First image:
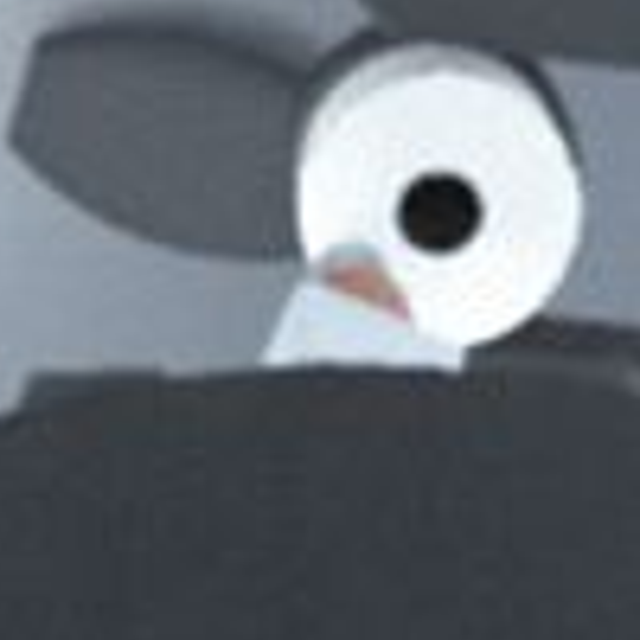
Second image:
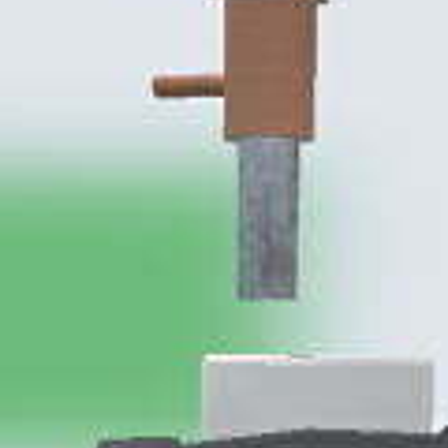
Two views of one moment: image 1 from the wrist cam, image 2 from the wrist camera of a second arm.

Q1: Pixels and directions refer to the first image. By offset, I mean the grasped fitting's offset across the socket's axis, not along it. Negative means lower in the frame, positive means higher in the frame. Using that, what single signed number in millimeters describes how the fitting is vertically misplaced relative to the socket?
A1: -3.6 mm
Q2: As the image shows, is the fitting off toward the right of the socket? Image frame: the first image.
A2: No
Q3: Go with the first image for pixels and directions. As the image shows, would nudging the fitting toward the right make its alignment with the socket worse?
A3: No
